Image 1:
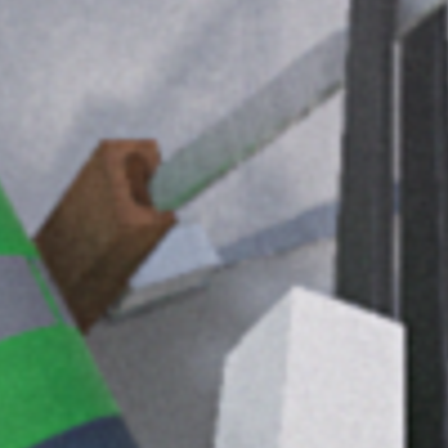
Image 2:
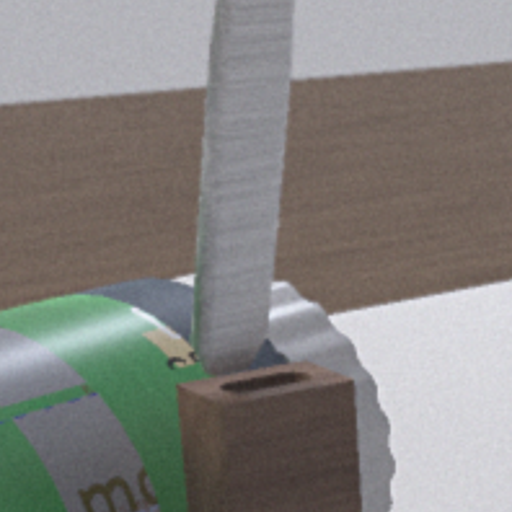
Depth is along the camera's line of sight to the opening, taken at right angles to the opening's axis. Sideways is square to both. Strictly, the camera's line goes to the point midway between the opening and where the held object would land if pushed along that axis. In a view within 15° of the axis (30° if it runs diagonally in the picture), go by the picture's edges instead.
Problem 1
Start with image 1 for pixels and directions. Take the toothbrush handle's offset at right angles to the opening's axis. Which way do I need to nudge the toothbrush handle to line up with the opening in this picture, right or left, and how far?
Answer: Left, 4 mm
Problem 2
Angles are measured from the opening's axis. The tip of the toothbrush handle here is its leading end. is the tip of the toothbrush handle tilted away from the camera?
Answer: no
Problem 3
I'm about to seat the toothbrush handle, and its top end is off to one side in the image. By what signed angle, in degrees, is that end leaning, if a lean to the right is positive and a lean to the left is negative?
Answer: 13°
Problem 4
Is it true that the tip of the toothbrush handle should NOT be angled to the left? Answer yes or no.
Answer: yes
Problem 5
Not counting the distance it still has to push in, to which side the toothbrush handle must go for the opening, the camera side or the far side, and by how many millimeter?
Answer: To the far side, 3 mm.
